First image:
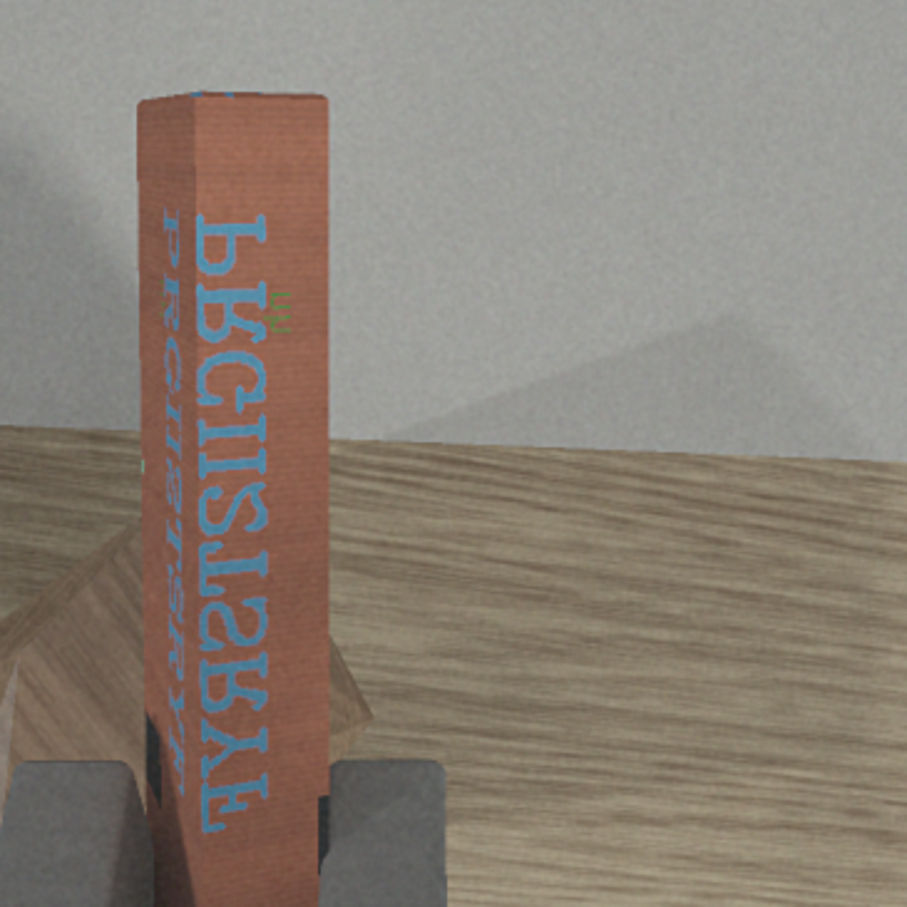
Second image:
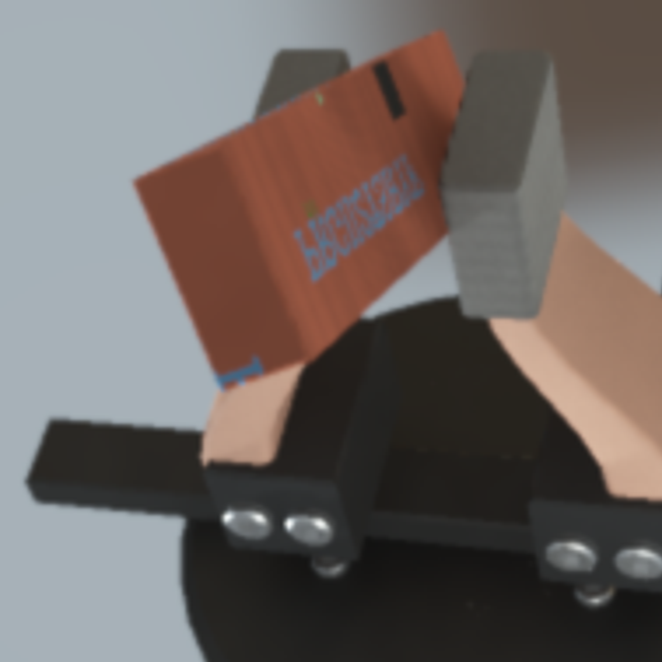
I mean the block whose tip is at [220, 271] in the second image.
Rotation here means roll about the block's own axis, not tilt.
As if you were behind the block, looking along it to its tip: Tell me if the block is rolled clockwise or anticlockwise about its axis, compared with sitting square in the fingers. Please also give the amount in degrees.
23° clockwise
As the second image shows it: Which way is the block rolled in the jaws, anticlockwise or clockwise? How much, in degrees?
23° anticlockwise
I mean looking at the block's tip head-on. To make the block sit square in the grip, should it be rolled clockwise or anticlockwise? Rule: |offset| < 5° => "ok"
Clockwise
